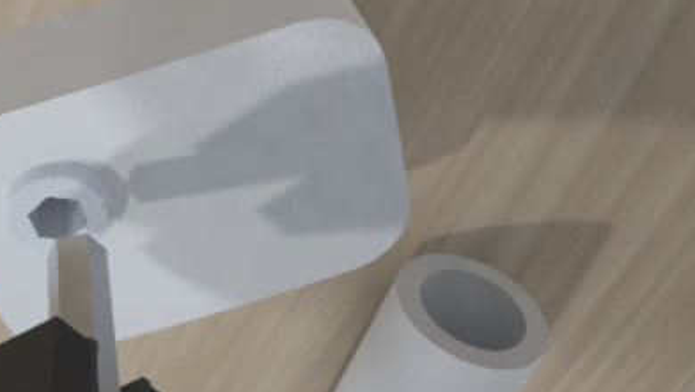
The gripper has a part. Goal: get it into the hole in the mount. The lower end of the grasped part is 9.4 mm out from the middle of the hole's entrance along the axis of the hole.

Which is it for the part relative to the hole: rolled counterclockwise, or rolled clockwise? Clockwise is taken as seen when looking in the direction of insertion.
counterclockwise
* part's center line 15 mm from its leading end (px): (81,326)
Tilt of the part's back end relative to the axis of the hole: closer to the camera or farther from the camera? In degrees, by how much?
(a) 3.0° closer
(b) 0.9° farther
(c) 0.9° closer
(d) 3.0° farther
d
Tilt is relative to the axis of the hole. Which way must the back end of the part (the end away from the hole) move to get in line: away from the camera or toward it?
Toward it
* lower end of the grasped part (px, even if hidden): (76,251)
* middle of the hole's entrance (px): (58,219)
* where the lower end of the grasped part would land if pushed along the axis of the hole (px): (73,212)
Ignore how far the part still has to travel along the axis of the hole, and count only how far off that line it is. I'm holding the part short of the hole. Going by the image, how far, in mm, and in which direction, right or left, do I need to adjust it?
2.5 mm, left
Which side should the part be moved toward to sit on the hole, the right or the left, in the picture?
left
